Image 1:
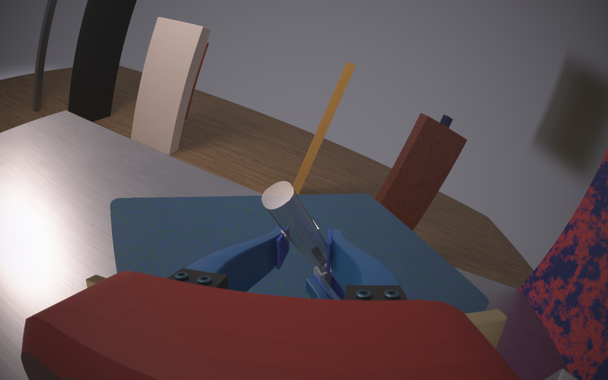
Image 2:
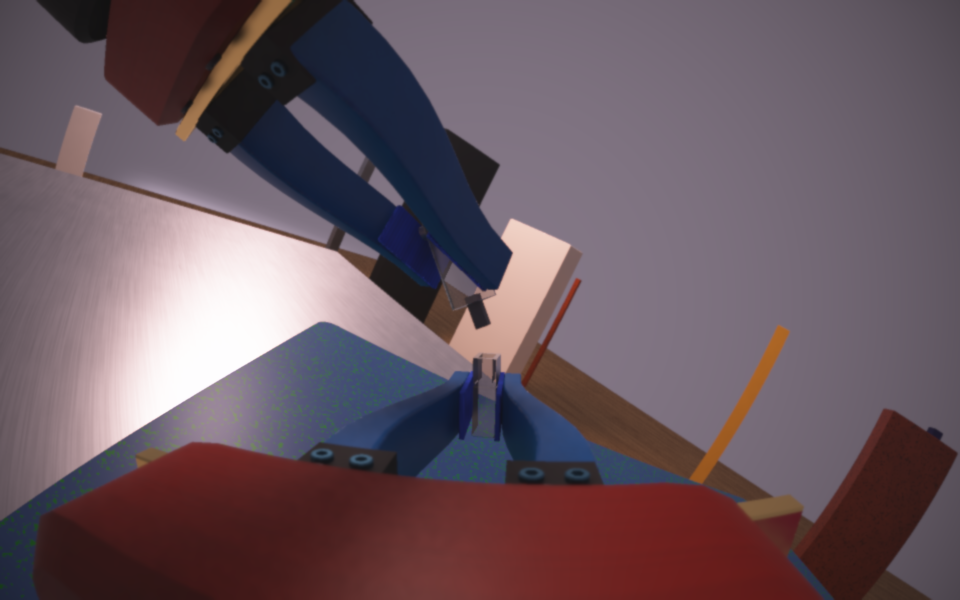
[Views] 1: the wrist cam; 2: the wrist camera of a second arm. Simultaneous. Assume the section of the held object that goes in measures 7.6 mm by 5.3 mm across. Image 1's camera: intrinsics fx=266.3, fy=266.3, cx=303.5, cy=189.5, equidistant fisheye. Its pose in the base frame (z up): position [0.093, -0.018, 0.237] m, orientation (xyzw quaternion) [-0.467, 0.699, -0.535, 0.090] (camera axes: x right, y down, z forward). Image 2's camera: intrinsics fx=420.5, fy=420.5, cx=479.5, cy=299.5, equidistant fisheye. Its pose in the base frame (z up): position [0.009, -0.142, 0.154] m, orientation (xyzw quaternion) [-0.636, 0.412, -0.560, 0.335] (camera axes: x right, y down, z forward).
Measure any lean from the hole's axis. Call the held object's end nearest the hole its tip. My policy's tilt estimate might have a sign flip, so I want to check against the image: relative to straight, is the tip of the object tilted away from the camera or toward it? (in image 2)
The tip is tilted toward the camera.
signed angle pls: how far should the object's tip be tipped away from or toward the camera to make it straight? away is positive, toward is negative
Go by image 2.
+6°
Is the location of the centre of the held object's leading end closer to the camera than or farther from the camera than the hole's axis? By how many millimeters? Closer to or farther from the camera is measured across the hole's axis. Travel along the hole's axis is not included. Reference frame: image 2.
1.4 mm closer
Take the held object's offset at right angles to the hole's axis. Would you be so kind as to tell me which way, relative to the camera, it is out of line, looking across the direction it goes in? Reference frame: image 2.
Toward the camera
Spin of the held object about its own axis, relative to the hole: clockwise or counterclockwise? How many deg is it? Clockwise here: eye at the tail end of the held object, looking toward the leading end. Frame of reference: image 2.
2° counterclockwise
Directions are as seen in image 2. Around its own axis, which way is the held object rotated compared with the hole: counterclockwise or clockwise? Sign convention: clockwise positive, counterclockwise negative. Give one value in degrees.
-2
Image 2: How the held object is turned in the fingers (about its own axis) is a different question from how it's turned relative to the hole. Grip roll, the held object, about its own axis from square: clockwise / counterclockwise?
counterclockwise
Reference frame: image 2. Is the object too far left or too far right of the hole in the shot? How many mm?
Left, 1.8 mm
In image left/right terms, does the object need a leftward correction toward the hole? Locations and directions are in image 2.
No
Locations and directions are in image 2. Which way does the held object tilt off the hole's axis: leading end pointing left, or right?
right
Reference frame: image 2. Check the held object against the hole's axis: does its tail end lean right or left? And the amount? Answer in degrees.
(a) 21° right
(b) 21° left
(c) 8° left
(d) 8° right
b
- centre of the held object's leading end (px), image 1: (322, 260)
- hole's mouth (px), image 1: (322, 267)
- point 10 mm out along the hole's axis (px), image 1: (323, 260)
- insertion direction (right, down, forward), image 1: [0.02, 0.80, 0.60]
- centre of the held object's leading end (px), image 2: (483, 326)
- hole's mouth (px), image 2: (487, 355)
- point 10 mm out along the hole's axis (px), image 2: (487, 331)
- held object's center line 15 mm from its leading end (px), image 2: (470, 292)
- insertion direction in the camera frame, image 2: [-0.02, 1.00, 0.07]
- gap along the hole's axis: 12.2 mm
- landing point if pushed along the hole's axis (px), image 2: (483, 356)
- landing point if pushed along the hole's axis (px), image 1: (321, 270)
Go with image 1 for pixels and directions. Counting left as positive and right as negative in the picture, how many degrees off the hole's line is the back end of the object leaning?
20°
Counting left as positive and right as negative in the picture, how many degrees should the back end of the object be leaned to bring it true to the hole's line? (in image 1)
-20°
